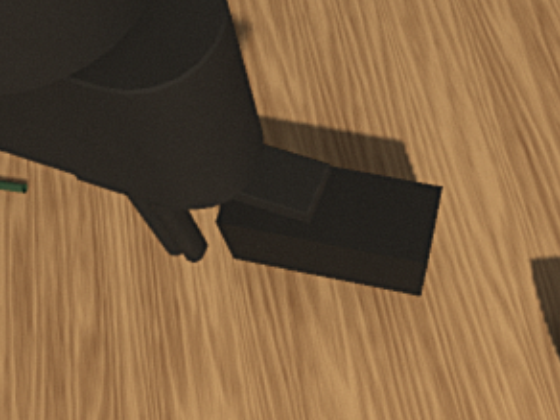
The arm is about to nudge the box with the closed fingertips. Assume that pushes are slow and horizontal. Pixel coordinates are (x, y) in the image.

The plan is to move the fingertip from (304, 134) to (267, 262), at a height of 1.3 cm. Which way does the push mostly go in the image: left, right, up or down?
down

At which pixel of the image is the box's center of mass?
(332, 224)

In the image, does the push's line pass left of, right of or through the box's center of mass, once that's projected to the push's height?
Left of it

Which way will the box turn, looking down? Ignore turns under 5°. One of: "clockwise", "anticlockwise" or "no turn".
anticlockwise
